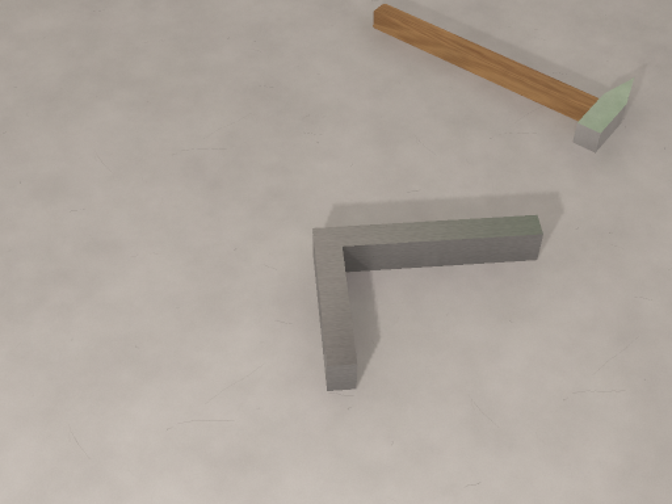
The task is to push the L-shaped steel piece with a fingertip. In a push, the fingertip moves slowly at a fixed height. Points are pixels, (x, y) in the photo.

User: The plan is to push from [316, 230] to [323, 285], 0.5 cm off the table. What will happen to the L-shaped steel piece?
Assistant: It slides, and turns counterclockwise by about 20° (seen from above).
